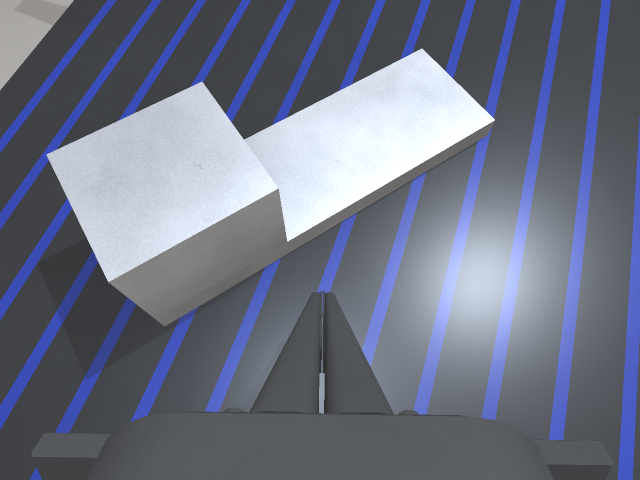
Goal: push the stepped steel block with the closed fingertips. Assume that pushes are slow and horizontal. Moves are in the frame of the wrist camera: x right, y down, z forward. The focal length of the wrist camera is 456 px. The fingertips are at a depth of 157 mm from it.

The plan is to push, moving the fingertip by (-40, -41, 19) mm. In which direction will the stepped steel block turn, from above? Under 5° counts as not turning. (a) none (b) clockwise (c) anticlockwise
b

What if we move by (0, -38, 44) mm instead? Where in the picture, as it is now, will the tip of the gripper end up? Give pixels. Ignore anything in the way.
(322, 200)

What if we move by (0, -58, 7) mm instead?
(322, 136)

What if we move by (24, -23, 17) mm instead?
(385, 235)
